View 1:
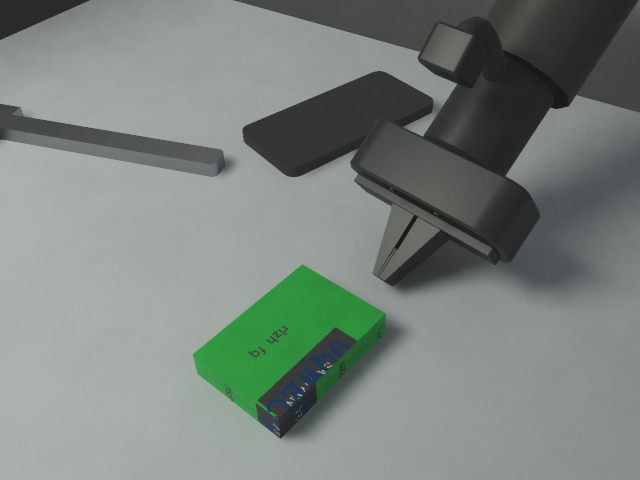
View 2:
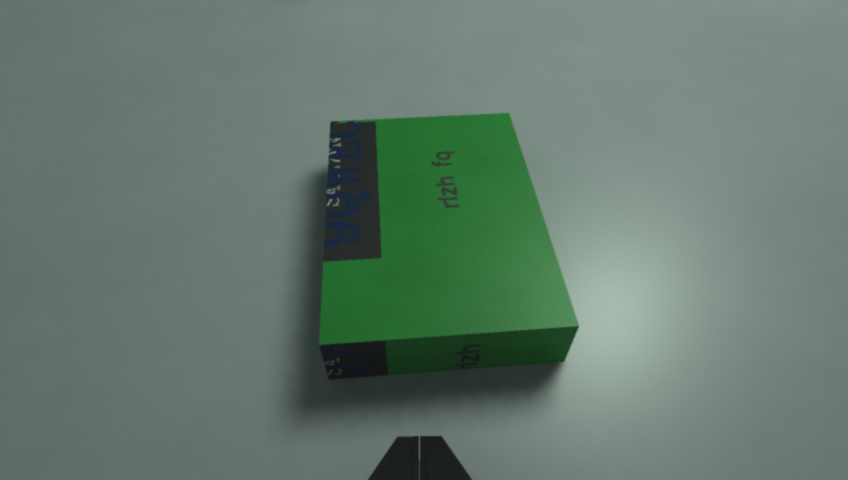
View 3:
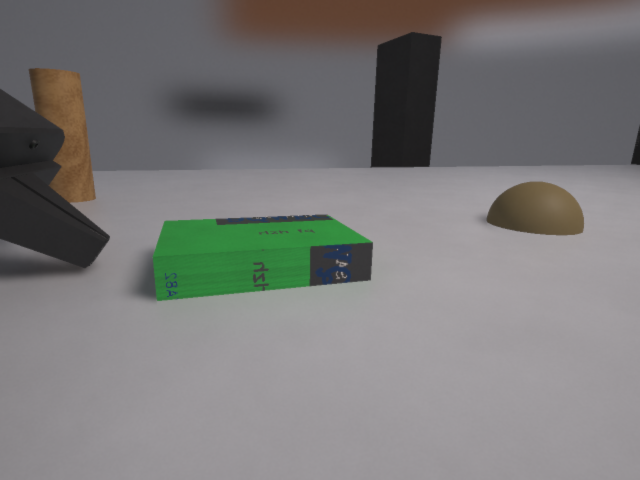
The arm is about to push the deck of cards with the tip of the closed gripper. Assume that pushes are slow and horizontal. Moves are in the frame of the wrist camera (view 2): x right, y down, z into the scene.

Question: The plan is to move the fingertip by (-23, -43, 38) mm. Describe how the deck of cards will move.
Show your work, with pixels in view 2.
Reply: The push goes from (419, 465) to (342, 265).
In view 2, it goes mostly up.
The center of mass is at (432, 226).
The push's line passes left of the center of mass.
Pushing up, left of the center of mass, turns it clockwise.
Answer: It slides, and turns clockwise by about 25° (seen from above).
